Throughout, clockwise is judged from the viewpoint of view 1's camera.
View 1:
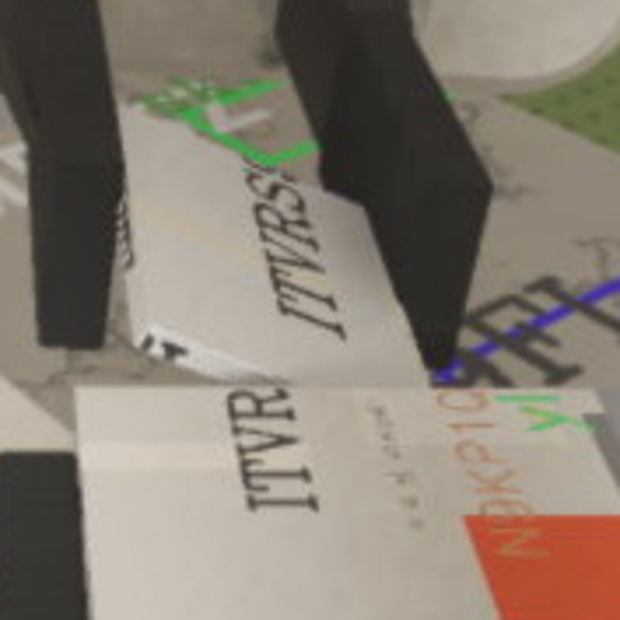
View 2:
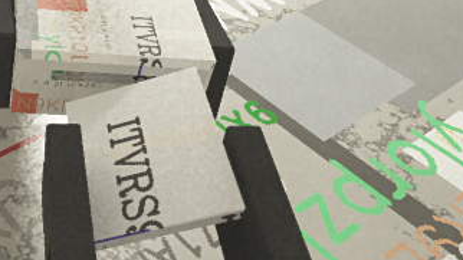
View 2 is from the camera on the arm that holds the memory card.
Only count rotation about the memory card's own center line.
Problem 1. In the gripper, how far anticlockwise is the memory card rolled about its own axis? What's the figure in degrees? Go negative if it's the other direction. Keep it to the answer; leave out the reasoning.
-22

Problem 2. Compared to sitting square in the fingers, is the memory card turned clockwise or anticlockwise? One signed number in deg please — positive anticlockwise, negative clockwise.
-22
